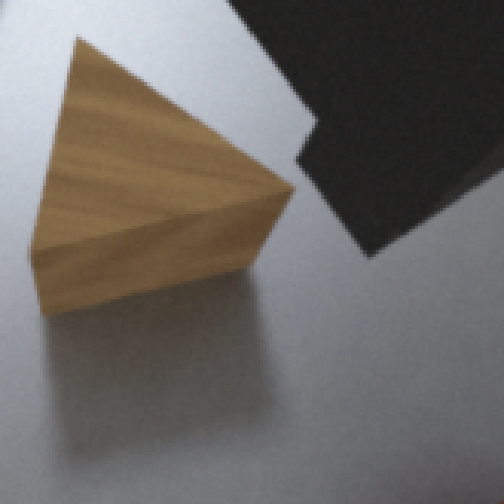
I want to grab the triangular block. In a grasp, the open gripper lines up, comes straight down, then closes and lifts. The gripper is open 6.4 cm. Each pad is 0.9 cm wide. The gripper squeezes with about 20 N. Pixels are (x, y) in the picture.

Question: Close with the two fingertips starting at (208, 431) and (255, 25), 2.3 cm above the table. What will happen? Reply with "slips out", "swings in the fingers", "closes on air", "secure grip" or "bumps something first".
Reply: secure grip
